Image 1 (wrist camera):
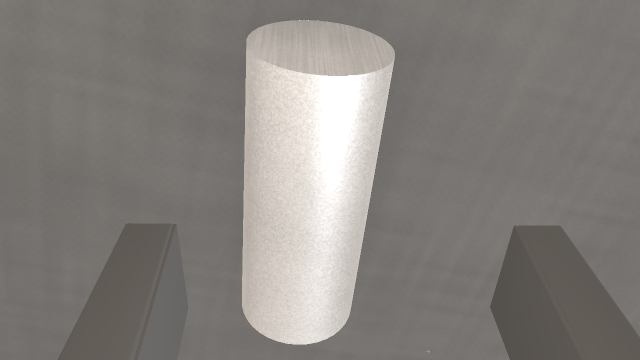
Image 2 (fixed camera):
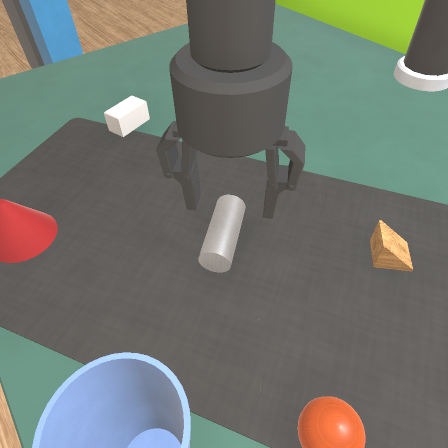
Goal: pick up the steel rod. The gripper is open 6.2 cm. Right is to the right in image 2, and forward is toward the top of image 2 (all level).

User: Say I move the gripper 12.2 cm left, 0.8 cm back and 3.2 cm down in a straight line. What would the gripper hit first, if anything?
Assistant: Nothing
